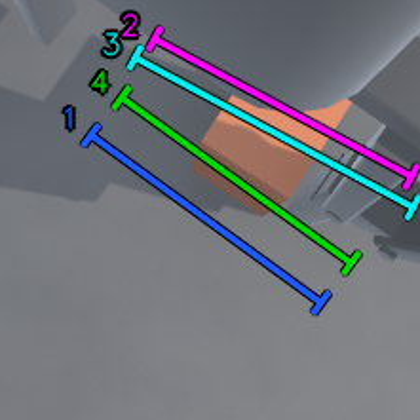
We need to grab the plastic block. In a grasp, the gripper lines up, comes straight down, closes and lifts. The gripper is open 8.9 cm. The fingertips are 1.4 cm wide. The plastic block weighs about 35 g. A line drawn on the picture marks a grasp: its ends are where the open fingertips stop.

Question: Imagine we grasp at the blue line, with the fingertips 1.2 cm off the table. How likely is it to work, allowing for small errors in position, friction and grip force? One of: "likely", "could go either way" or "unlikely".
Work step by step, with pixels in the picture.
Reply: Open fingertips: (90, 135) and (321, 302)
Way in: clear.
Between the pads: nothing. They close 0.5 cm to the side of it.
Answer: unlikely
